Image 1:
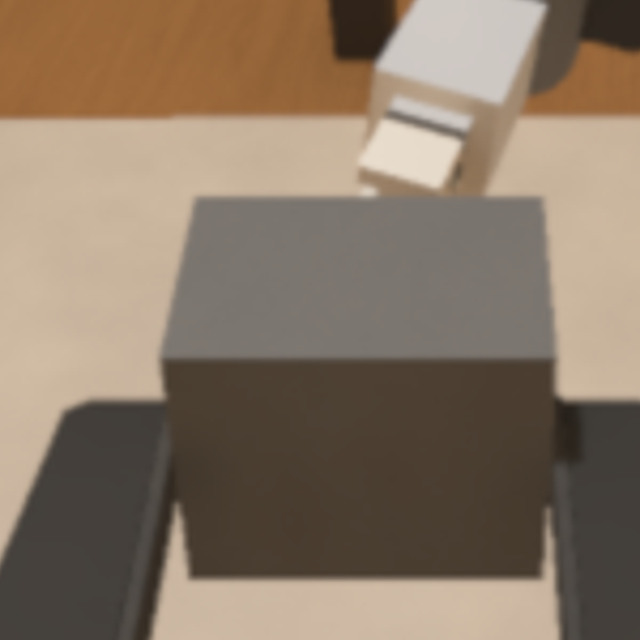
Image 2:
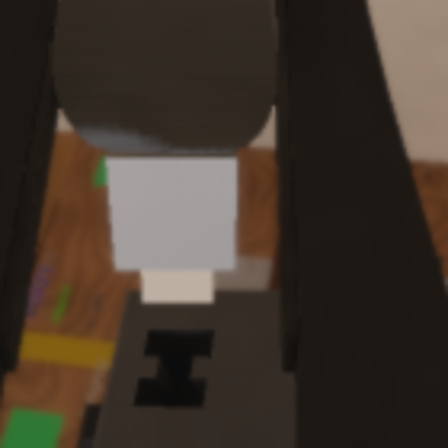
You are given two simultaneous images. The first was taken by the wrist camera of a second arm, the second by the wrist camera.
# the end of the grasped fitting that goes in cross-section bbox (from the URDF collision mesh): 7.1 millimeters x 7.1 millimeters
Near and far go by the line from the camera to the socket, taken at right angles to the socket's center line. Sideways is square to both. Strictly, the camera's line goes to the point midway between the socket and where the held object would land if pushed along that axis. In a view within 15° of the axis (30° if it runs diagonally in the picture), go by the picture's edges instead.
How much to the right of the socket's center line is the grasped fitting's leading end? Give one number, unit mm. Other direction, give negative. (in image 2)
5.4

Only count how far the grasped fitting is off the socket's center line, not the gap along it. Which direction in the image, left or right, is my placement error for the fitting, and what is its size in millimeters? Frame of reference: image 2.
Right, 5.4 mm

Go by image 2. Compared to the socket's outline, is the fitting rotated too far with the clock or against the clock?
against

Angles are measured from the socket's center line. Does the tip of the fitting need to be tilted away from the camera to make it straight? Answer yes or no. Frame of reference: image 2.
no

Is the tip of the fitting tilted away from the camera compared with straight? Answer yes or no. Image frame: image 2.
yes
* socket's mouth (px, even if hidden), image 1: (323,311)
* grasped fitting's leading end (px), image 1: (393,208)
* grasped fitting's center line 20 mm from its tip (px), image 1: (457,82)
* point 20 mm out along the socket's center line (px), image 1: (340,144)
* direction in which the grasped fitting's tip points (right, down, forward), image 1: [-0.26, 0.48, -0.84]
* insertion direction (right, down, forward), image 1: [0.01, 0.53, -0.85]
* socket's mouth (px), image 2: (174,367)
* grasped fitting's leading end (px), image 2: (179,269)
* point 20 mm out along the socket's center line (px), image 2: (118,271)
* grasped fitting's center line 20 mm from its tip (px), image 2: (176,155)
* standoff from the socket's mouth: 15.1 mm
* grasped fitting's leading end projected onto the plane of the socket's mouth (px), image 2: (217,340)
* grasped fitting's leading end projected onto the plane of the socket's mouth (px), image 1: (387,339)
